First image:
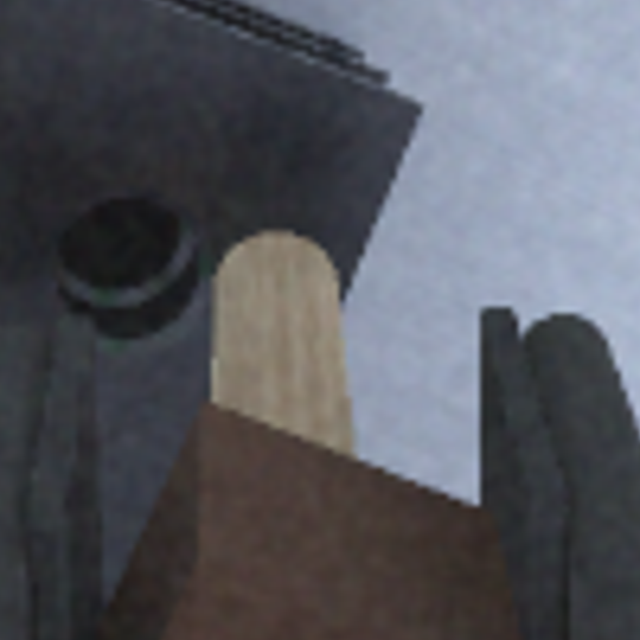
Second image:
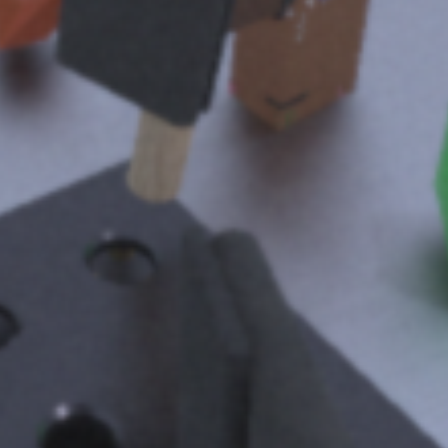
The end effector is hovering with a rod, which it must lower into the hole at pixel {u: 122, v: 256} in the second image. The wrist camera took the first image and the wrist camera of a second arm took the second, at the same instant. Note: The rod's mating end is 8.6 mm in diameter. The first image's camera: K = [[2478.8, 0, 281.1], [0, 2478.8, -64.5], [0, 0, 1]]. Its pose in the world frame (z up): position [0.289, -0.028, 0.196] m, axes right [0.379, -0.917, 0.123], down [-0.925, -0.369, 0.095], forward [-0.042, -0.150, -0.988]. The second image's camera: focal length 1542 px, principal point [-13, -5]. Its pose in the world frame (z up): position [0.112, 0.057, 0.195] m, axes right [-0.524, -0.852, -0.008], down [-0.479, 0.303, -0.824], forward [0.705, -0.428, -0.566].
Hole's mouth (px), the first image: [128, 271]
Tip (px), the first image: [276, 290]
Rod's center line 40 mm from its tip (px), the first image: [289, 577]
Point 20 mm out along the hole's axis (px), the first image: [147, 342]
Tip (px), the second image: [154, 180]
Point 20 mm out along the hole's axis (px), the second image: [128, 161]
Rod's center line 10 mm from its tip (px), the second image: [163, 140]
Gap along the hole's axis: 8.8 mm
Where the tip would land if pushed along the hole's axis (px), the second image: [151, 221]
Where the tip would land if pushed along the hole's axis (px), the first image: [261, 262]
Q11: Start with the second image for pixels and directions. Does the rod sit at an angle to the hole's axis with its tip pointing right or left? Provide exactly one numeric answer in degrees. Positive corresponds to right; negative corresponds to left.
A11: -5
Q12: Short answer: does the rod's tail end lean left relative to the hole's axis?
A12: No
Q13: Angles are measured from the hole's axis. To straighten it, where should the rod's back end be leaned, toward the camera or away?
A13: It should be leaned away from the camera.
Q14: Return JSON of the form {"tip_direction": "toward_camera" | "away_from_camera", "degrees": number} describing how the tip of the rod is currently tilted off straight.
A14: {"tip_direction": "away_from_camera", "degrees": 9}
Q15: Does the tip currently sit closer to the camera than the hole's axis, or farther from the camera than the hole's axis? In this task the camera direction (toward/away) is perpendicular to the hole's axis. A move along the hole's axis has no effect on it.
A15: Farther
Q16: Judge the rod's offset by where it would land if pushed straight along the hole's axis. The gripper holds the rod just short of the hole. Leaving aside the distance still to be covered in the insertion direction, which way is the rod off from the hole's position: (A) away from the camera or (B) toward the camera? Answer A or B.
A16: A
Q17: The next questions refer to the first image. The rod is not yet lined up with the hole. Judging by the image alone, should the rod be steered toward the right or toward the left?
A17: Toward the left
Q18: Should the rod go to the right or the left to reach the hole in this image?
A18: The left
